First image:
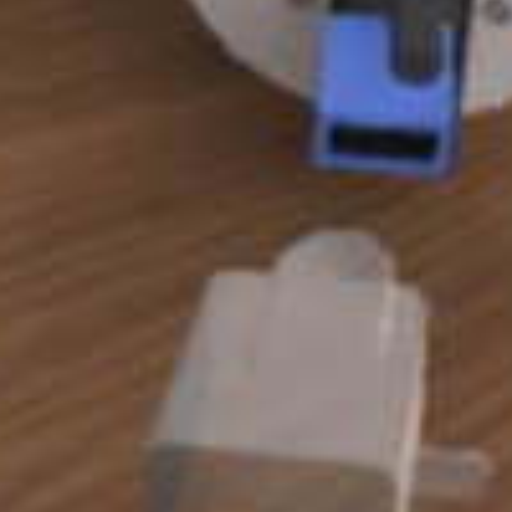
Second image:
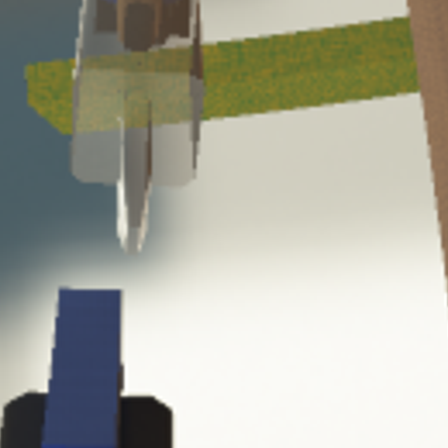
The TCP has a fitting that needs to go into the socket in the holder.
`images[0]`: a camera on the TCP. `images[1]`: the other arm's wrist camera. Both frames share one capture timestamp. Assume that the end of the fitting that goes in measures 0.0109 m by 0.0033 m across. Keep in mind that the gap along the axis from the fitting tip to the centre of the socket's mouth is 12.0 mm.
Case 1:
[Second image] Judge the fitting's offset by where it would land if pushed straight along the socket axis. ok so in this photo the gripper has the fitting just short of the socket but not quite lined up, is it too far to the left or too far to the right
too far to the right

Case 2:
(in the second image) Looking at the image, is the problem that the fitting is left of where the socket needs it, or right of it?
It's right of it.

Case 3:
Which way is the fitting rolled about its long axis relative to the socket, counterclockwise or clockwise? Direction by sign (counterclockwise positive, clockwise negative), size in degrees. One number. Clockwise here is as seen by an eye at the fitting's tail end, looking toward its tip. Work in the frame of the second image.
4

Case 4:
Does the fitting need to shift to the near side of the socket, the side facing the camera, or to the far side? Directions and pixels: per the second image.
far

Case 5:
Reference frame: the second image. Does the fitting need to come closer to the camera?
No.

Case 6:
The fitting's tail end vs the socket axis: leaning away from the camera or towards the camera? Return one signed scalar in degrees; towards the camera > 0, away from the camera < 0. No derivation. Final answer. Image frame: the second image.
5

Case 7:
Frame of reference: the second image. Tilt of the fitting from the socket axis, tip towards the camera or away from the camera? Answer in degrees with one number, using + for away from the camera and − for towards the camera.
5
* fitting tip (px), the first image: (345, 236)
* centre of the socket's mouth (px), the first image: (383, 143)
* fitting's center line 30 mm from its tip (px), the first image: (296, 431)
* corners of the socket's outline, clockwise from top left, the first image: (328, 122), (440, 132), (436, 164), (326, 154)
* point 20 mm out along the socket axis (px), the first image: (379, 250)
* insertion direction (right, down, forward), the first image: [0.09, -0.32, 0.94]
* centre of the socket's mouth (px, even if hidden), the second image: (92, 336)
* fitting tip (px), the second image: (132, 241)
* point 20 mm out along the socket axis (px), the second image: (100, 217)
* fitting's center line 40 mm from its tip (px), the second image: (138, 37)
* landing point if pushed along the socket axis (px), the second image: (130, 316)
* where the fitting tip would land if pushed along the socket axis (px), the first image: (349, 174)

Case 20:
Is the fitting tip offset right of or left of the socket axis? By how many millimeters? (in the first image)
left, 3 mm

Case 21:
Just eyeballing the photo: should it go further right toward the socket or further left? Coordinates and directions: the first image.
It should go further right.

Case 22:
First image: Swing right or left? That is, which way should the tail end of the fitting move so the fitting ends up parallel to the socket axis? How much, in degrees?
right, 5 degrees

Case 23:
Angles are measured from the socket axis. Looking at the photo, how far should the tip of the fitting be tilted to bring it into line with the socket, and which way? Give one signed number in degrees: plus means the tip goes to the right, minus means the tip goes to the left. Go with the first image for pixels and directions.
-5°
